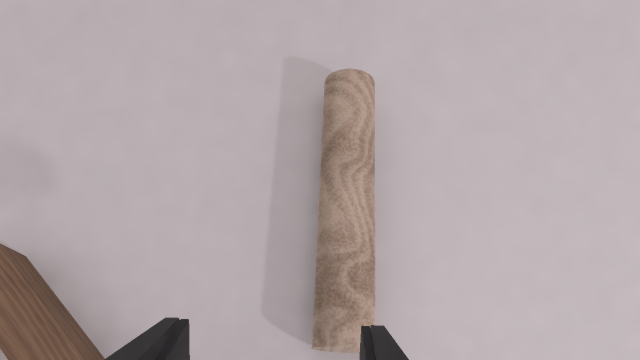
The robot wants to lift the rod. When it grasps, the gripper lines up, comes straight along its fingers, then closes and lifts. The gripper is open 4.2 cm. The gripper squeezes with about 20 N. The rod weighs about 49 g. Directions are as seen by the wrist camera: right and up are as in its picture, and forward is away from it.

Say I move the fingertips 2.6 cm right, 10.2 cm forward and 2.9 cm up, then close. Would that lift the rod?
No
